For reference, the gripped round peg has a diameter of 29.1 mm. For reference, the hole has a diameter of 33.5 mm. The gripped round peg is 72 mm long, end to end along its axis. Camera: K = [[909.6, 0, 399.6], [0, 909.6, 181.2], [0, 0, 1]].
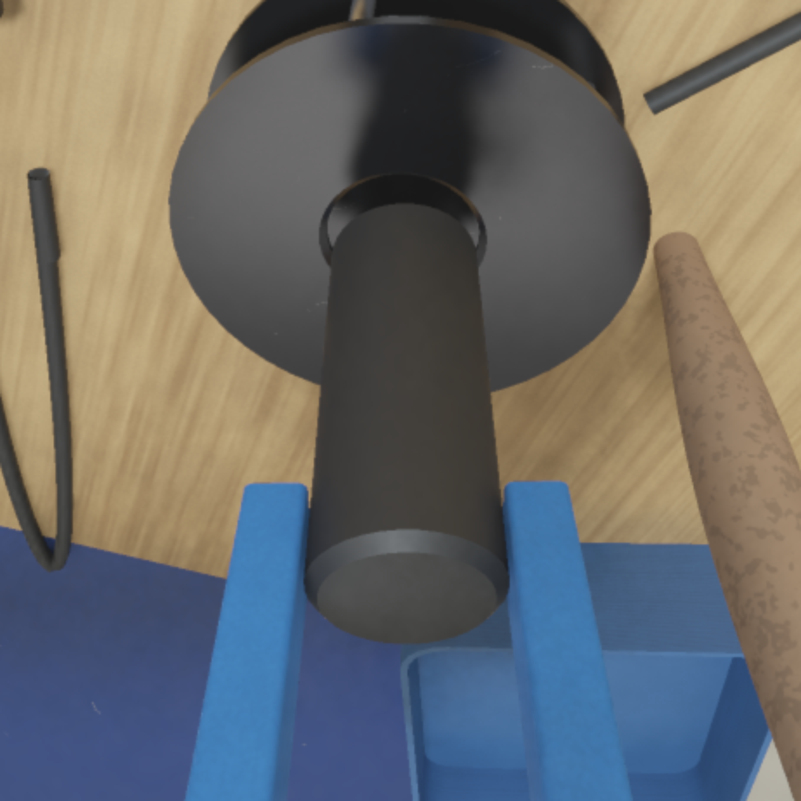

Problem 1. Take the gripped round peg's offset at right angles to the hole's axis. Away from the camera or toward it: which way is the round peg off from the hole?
toward
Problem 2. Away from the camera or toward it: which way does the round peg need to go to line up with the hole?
away
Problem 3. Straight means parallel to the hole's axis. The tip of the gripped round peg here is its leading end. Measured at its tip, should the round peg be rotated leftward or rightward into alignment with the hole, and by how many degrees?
Rightward, 3°
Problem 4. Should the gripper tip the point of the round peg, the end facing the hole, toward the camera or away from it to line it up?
Away from it
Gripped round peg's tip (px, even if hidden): (404, 253)
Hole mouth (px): (402, 241)
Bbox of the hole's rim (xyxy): [326, 178, 479, 297]
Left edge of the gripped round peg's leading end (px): (342, 251)
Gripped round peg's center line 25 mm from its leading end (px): (404, 346)
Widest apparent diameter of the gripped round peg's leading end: 124 px
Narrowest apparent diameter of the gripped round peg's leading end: 92 px
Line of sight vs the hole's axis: 40°
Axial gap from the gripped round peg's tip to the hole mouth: 12.7 mm
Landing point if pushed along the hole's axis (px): (406, 214)
